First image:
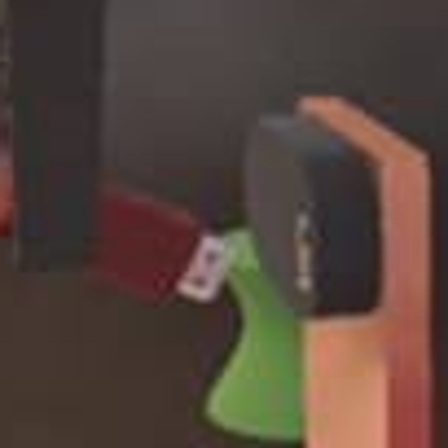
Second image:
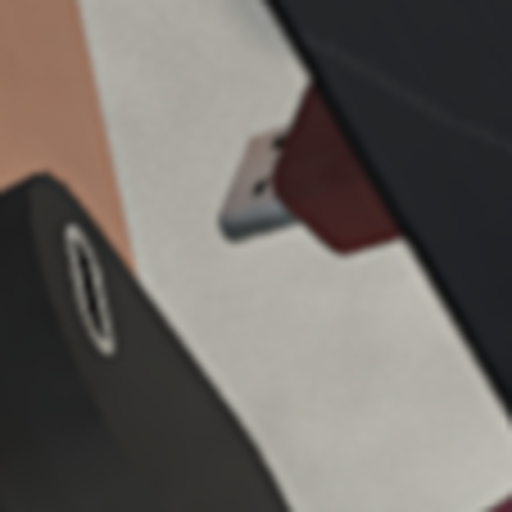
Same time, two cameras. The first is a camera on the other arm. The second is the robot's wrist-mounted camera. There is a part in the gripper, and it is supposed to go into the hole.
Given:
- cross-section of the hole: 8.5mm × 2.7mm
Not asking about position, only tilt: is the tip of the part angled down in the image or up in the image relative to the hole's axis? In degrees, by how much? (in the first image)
down, 21°
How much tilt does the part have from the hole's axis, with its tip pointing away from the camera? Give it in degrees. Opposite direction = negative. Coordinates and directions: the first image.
27
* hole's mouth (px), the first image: [303, 253]
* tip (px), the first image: [220, 272]
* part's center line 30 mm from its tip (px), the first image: [31, 201]
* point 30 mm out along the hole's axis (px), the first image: [79, 271]
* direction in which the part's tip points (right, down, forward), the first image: [0.78, 0.32, 0.53]
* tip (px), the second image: [243, 190]
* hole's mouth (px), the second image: [88, 288]
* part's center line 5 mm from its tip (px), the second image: [302, 170]
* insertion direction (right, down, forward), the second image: [-0.86, 0.43, 0.26]
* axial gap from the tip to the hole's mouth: 11.4 mm
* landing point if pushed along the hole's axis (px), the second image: [80, 264]
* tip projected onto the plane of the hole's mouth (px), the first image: [304, 265]
